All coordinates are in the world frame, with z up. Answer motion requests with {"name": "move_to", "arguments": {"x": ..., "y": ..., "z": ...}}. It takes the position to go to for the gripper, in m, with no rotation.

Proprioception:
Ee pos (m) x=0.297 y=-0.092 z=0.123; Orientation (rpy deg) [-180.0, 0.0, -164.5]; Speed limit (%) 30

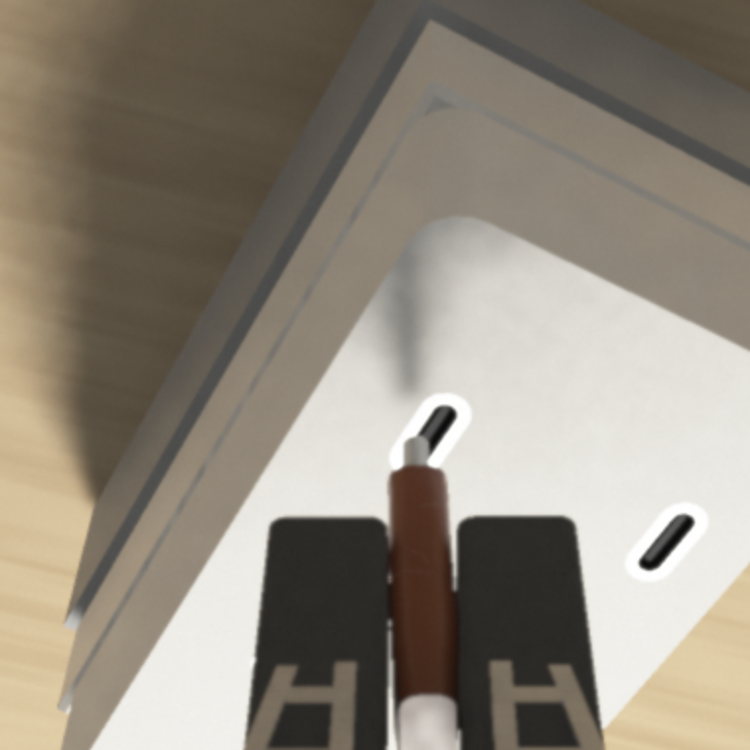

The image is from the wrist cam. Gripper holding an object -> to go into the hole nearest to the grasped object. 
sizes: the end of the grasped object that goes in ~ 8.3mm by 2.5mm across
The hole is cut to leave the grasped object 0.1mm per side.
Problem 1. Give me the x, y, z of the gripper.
x=0.297 y=-0.092 z=0.123
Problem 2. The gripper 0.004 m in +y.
{"name": "move_to", "arguments": {"x": 0.297, "y": -0.088, "z": 0.123}}
